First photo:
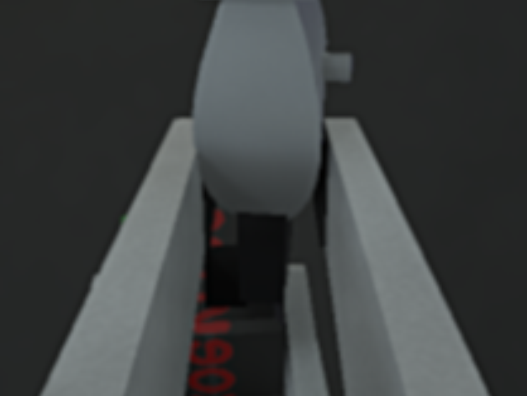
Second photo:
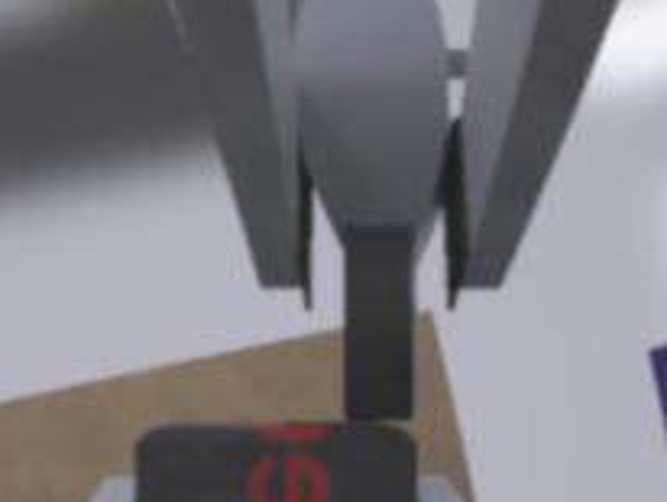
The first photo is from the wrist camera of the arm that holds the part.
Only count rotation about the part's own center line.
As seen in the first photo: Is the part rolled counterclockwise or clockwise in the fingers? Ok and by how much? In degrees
6° clockwise
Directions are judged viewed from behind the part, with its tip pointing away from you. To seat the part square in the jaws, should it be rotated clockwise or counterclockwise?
Counterclockwise
